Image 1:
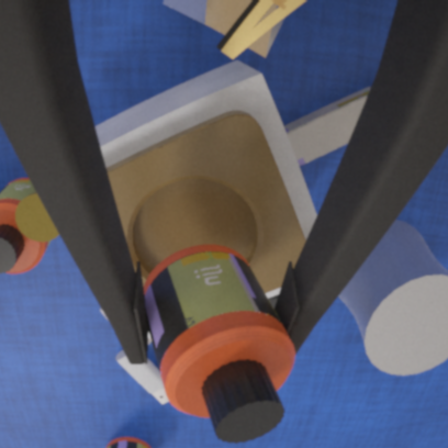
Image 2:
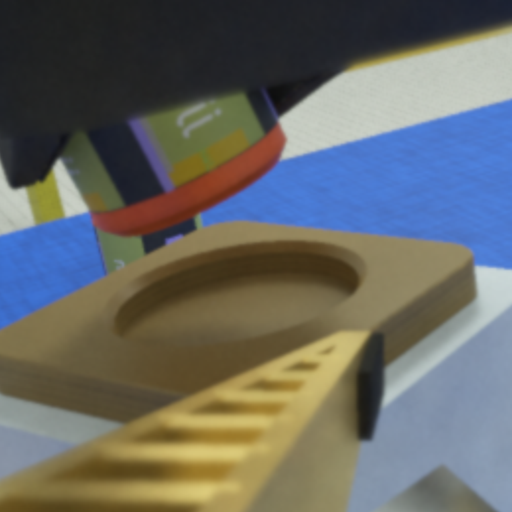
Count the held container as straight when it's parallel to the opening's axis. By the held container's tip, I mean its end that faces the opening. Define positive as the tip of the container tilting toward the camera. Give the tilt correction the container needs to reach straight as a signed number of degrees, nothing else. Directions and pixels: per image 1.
-9.4
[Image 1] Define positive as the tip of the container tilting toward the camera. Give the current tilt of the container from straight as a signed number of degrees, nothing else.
9.4
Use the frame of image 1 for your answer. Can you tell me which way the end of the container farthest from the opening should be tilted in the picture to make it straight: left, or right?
Left
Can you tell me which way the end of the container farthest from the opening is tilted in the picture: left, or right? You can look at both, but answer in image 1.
Right
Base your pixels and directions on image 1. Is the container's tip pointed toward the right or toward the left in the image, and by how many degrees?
Toward the left, 12.8°
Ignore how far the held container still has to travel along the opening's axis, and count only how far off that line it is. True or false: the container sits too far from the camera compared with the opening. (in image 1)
True
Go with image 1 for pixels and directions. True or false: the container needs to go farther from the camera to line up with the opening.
False
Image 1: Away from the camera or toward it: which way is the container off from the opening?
away
